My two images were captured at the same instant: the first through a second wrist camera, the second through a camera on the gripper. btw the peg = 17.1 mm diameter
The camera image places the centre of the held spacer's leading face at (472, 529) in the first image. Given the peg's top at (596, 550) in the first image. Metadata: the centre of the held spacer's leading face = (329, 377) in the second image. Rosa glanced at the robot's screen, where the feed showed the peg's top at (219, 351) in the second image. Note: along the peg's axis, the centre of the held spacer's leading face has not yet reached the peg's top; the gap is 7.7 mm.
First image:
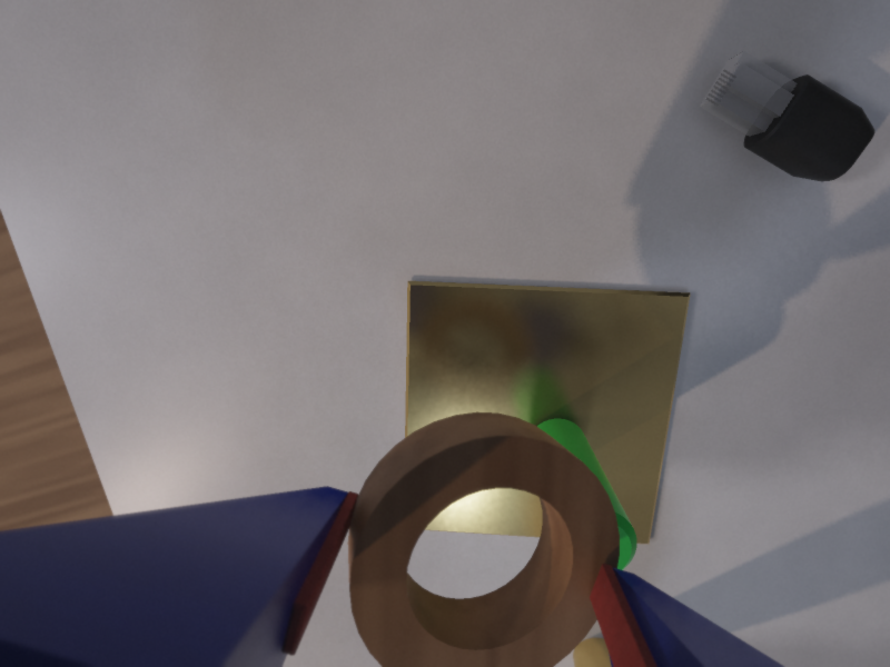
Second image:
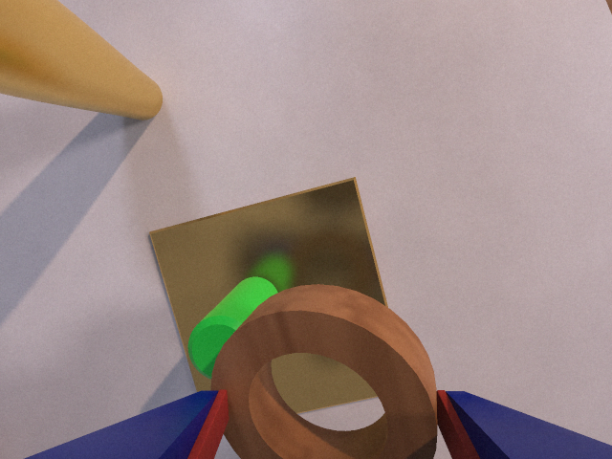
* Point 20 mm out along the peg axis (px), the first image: (629, 636)
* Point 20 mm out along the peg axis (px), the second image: (189, 394)
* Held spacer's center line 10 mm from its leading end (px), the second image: (317, 409)
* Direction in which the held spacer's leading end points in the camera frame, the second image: [0.29, -0.27, 0.92]
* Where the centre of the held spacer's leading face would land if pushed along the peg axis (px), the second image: (329, 362)
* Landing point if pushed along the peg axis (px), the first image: (472, 504)
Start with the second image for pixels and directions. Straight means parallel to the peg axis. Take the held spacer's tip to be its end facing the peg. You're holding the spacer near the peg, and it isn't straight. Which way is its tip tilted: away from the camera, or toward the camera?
toward
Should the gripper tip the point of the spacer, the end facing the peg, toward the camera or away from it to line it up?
Away from it
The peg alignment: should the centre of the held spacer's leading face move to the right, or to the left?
Left
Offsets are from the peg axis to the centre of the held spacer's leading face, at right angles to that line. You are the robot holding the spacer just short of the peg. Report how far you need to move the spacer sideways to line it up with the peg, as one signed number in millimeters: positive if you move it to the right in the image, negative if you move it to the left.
-26.1 mm
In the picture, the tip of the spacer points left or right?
right
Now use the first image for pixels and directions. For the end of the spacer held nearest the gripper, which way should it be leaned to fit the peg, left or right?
left
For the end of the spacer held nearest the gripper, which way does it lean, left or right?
right
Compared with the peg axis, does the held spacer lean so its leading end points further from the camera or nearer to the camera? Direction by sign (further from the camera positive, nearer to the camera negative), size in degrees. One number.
2
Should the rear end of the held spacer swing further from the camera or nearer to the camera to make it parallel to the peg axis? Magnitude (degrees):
Further, 2 degrees
